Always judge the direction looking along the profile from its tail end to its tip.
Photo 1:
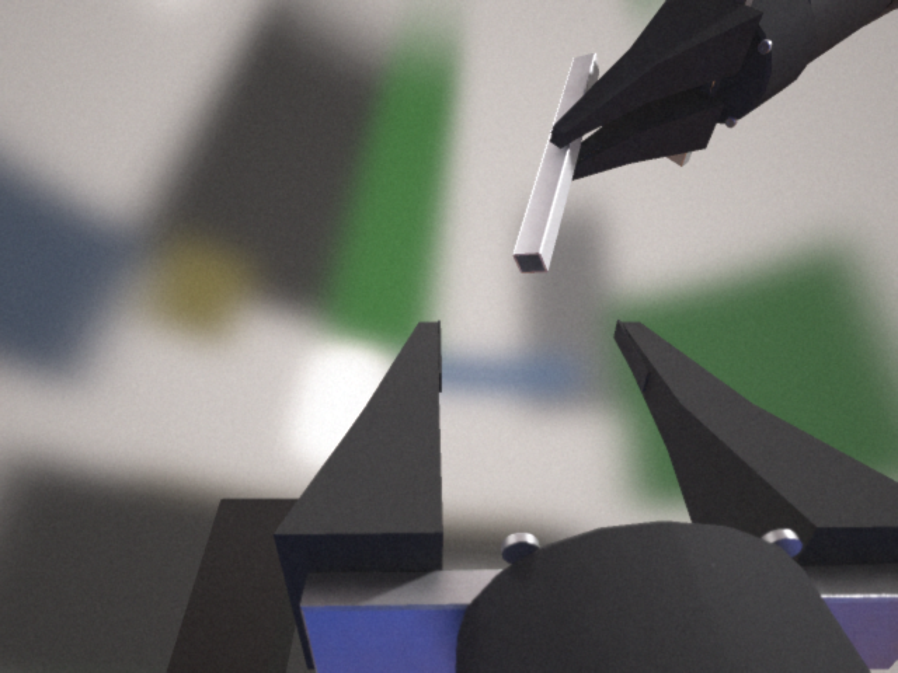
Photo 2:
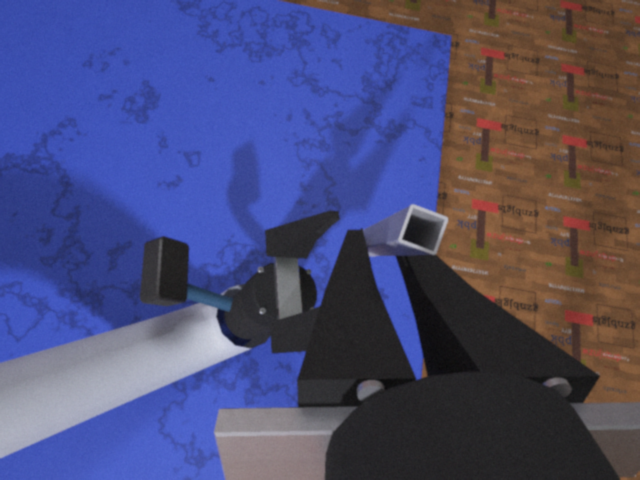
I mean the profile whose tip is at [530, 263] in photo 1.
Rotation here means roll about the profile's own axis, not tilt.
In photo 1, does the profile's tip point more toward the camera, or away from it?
toward
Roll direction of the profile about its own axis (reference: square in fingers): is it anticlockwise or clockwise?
clockwise
